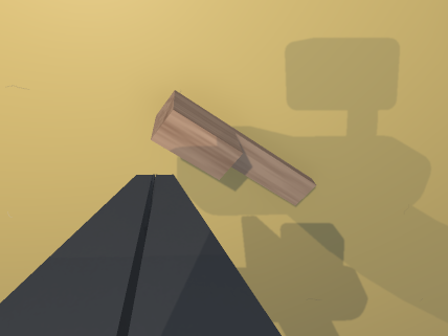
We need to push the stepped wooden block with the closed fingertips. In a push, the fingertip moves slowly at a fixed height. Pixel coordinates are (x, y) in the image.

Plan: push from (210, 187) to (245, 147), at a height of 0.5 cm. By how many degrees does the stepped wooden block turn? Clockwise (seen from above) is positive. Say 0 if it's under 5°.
-23
